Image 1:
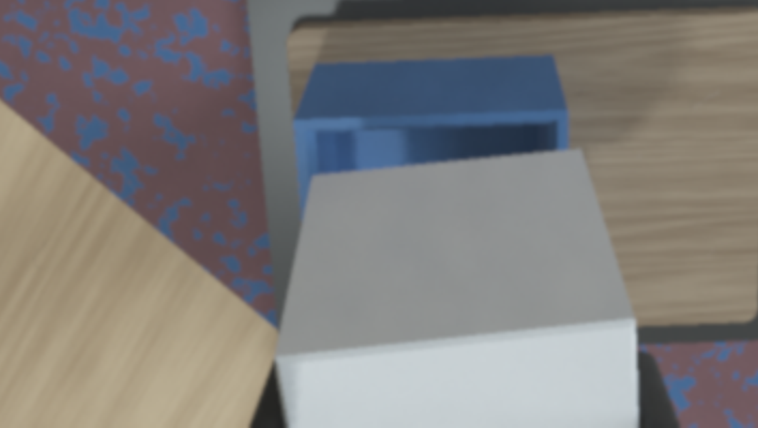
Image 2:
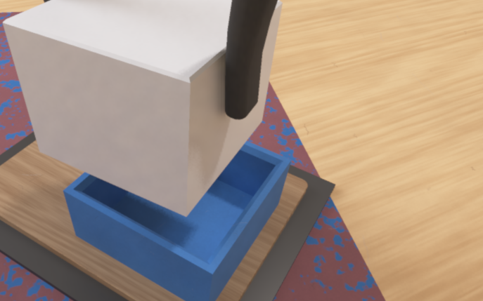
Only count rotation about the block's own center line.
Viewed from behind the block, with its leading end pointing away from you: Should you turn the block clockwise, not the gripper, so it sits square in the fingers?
yes
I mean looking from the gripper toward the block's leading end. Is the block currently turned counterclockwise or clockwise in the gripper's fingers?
counterclockwise
